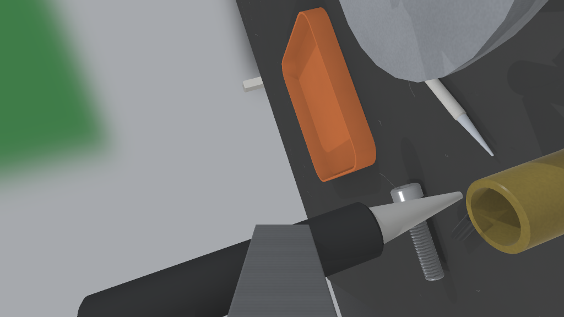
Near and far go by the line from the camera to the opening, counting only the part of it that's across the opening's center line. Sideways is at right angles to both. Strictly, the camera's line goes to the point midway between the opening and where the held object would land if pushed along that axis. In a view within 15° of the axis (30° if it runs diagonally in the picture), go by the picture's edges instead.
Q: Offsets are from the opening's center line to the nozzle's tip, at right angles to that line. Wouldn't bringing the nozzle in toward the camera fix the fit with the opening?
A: Yes
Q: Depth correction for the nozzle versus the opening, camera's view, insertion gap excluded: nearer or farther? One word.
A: nearer
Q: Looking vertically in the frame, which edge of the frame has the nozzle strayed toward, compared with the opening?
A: The top edge
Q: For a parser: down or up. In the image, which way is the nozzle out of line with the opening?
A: up
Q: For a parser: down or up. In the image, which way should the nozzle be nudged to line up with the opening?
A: down
